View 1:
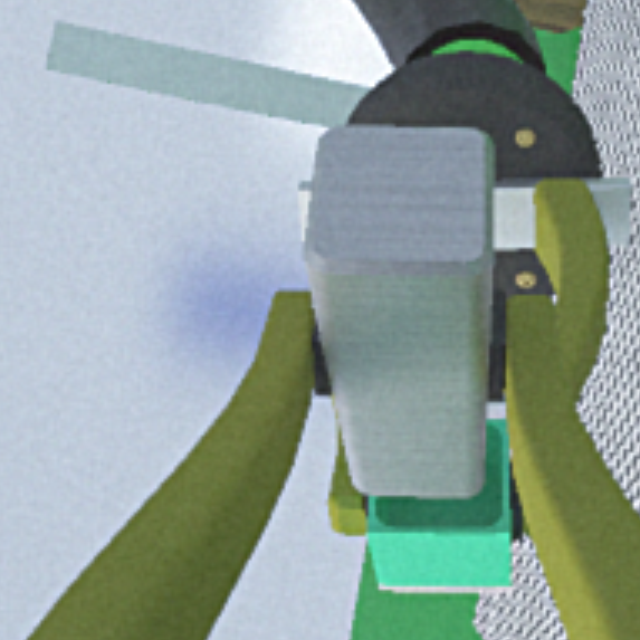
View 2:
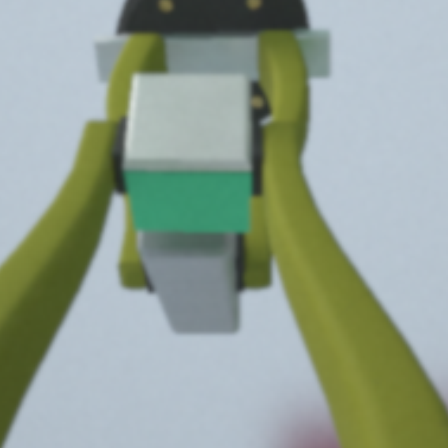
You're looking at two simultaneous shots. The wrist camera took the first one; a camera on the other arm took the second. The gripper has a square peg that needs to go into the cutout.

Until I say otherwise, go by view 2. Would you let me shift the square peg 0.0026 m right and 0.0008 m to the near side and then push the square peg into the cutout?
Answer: No. Swing the square peg's tail end 3° left and 9° to the near side, pivoting on its tip. Then make that move, and guide it straight in.
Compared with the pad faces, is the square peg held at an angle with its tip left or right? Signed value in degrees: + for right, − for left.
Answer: 0
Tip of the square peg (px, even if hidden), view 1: (419,440)
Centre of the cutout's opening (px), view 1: (440,474)
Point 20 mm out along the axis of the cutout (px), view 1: (433,409)
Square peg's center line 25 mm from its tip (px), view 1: (414,372)
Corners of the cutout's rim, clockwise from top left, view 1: (382,423), (502,423), (502,527), (373,526)
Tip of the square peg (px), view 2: (183,212)
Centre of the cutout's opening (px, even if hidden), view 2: (193,185)
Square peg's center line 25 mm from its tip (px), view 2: (193,251)
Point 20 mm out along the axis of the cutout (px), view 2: (196,233)
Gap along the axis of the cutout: 0.0118 m
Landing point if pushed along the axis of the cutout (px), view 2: (181,183)
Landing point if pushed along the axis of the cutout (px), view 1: (424,476)
